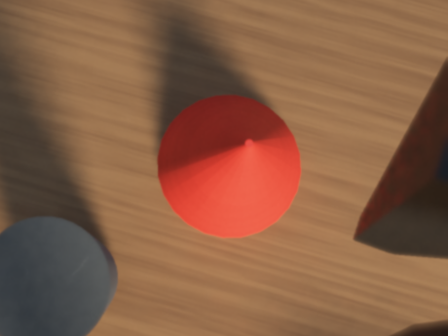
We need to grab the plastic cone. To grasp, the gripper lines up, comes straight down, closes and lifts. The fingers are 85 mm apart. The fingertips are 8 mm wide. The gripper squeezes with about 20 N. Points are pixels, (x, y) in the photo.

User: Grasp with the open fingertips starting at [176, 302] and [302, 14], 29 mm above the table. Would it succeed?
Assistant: Yes.
